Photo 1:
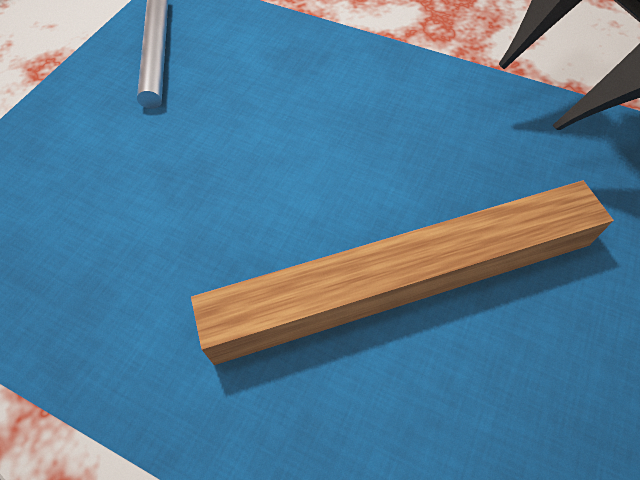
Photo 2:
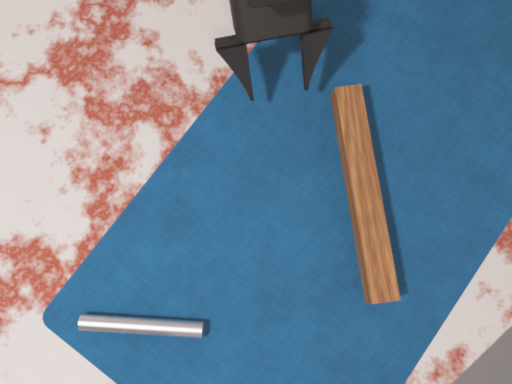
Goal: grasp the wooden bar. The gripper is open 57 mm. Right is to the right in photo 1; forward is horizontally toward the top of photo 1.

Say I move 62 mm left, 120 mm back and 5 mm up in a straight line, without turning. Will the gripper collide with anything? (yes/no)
no
